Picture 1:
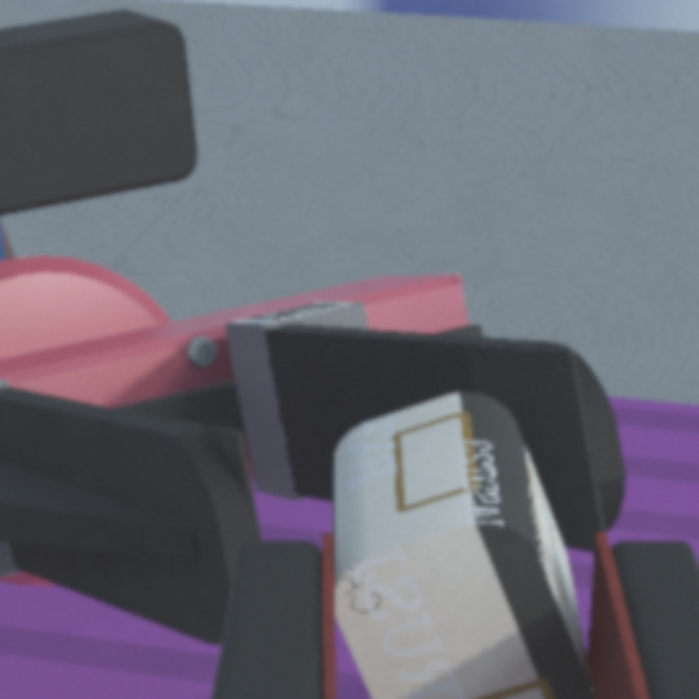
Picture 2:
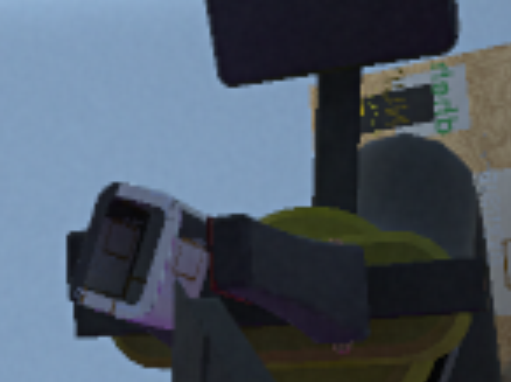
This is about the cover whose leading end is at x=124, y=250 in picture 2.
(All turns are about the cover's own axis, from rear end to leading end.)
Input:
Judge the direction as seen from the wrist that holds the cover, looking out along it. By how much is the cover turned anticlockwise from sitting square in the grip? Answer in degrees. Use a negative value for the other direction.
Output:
21
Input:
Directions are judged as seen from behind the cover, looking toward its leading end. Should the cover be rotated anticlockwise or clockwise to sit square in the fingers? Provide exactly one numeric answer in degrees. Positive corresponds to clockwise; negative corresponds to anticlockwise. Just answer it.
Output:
21
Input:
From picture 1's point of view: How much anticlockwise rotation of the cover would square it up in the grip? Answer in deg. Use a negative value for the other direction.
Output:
-21
